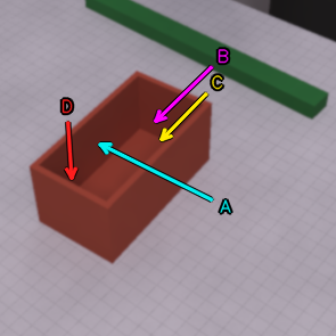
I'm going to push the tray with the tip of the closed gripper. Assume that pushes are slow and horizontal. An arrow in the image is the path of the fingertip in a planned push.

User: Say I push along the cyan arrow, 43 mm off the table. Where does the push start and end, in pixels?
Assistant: From (211, 199) to (100, 144)

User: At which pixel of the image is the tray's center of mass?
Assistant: (125, 167)

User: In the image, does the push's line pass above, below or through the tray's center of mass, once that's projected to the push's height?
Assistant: Below it

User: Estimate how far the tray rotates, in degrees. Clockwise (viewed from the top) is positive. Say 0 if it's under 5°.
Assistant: 32
